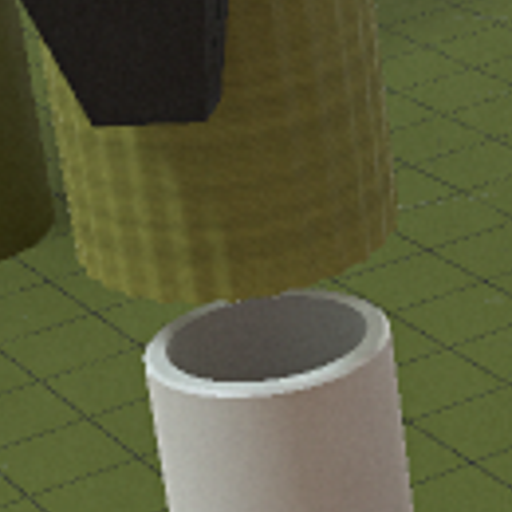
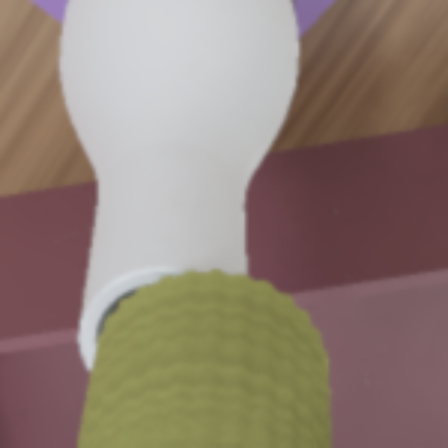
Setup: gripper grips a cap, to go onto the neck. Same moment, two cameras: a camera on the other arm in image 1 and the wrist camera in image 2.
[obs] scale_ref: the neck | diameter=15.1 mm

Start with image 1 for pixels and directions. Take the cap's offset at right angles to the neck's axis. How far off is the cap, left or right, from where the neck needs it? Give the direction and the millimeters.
0.7 mm left
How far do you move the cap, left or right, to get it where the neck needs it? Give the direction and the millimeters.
0.7 mm right
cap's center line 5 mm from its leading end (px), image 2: (207, 414)
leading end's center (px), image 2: (210, 368)
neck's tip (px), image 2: (163, 341)
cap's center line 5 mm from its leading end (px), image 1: (227, 155)
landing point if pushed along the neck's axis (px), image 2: (211, 323)
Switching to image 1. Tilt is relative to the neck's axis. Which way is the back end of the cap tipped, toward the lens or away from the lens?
Toward the lens
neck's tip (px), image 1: (266, 337)
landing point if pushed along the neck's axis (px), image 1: (250, 310)
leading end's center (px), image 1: (238, 230)
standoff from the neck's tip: 5.4 mm
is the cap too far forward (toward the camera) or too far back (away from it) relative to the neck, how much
too far back, 4.5 mm
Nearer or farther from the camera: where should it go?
nearer
